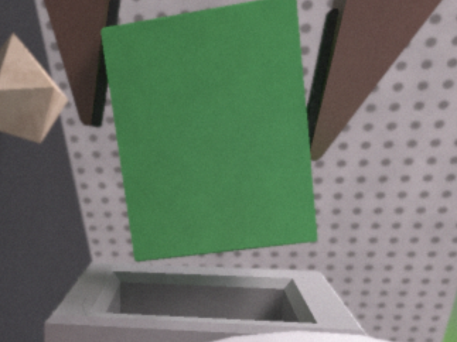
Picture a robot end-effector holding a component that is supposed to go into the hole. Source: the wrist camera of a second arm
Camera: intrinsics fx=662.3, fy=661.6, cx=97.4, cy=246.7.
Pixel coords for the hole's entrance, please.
(200, 293)
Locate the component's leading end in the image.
(222, 237)
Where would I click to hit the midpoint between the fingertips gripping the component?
(197, 142)
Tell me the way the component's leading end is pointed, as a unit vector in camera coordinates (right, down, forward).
[0.15, 0.97, 0.20]
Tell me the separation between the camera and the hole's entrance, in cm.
13.4 cm
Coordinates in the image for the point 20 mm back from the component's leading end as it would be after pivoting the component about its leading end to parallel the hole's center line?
(226, 139)
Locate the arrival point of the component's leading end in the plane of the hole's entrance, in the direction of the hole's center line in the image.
(219, 285)
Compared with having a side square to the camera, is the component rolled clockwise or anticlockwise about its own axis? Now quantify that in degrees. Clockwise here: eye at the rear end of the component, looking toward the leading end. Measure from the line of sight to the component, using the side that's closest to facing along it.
0 deg
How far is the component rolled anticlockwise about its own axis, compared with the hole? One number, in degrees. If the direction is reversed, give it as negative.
0
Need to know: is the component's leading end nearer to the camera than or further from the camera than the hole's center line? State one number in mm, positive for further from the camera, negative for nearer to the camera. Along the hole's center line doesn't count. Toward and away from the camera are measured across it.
7.2
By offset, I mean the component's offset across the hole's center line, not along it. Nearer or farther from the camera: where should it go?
nearer
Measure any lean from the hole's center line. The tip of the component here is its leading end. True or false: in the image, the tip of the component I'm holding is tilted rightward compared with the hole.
True
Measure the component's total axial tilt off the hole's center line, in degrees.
9 deg
